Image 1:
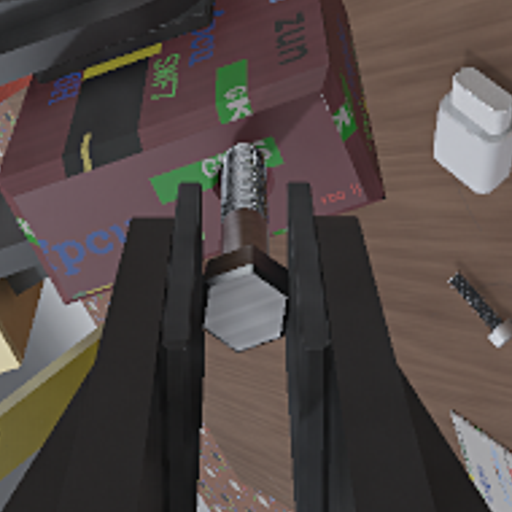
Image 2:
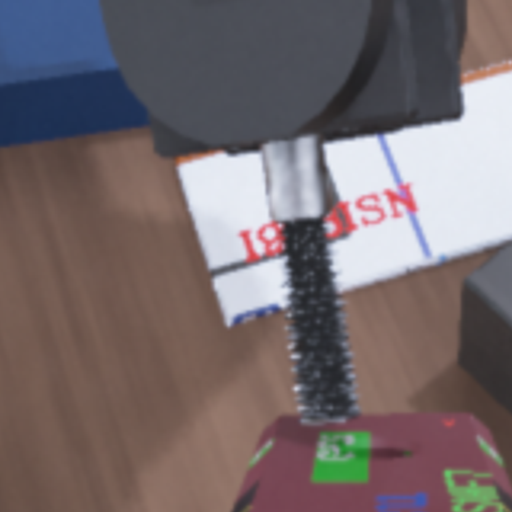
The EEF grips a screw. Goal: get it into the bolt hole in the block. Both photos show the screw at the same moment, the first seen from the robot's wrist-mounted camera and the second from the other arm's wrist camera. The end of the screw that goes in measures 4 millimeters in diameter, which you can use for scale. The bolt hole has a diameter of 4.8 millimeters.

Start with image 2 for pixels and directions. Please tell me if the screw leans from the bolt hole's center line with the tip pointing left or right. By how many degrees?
right, 7.1 degrees
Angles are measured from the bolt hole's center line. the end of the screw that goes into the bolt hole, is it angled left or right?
right
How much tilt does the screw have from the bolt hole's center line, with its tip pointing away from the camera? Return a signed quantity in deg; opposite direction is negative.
-2.9
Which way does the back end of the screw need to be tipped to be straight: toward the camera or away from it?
The back end needs to be tipped toward the camera.
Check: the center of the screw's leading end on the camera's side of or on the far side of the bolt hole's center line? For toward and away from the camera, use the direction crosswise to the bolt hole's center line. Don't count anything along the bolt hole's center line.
far side
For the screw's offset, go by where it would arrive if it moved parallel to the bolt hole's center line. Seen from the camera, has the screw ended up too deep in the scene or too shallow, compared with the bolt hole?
Too deep
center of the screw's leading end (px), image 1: x=244, y=162
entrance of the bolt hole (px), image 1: x=242, y=181
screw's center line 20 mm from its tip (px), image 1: x=244, y=280
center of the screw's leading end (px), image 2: x=330, y=419
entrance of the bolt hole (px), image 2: x=375, y=447
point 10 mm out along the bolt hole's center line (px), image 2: x=374, y=282
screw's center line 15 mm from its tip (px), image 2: x=296, y=173
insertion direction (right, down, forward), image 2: [0.01, 0.98, 0.21]
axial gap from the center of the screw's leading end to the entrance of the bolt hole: 2 mm
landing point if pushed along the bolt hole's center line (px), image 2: x=330, y=443
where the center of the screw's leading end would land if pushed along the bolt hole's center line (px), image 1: x=244, y=153
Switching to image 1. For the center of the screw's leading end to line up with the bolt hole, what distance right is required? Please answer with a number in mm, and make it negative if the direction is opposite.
0
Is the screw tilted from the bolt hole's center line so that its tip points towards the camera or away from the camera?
away
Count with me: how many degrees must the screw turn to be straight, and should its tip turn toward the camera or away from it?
7.7 degrees, toward the camera.
